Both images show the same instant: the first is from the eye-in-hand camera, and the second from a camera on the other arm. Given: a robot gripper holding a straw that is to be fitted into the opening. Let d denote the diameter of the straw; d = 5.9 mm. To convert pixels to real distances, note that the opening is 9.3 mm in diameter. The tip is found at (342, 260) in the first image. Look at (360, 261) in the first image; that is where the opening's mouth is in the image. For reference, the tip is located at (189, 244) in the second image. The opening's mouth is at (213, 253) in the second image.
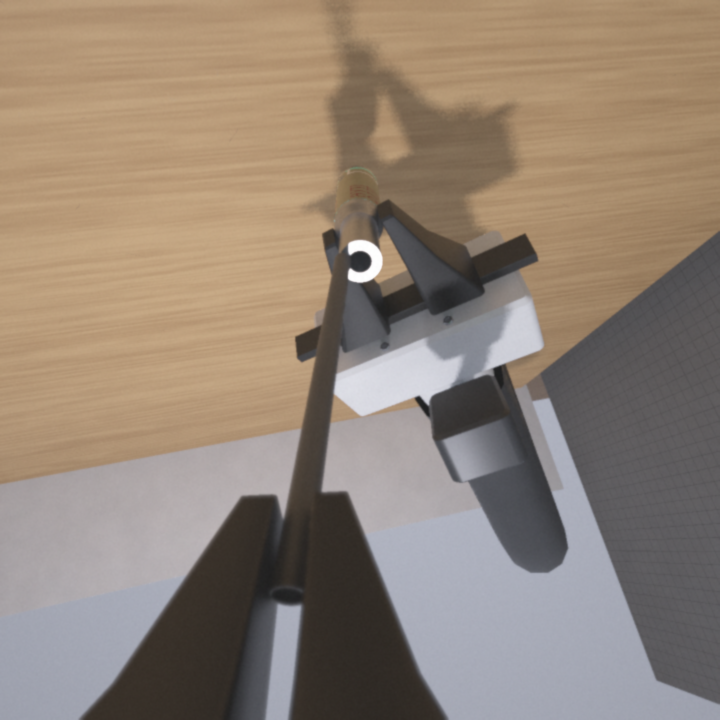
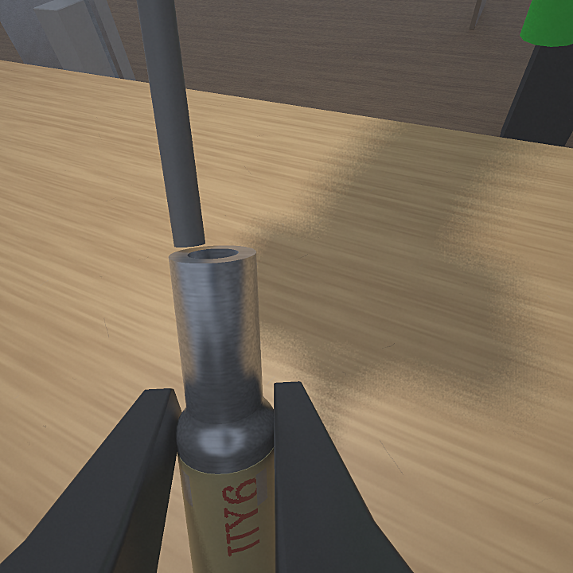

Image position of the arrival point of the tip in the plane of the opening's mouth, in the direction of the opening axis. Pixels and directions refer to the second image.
(190, 249)
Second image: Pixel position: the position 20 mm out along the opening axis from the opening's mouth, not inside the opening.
(203, 136)
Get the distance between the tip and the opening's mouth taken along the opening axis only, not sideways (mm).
1.0
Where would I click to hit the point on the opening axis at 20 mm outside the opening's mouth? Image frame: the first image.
(360, 287)
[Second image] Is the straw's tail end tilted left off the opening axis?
yes
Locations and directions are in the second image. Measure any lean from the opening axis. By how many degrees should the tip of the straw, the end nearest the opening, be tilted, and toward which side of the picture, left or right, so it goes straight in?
2° to the left
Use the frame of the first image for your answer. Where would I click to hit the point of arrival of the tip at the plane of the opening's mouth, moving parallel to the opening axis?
(342, 259)
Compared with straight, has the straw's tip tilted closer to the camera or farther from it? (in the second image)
Closer to the camera.
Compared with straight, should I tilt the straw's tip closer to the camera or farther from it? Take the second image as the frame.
Farther from the camera.
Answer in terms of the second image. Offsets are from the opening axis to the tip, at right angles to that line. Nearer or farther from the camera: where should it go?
nearer
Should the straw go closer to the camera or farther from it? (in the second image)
Closer
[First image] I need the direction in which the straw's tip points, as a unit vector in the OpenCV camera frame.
[0.04, -0.59, 0.81]
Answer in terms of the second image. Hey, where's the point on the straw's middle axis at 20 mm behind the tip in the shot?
(174, 133)
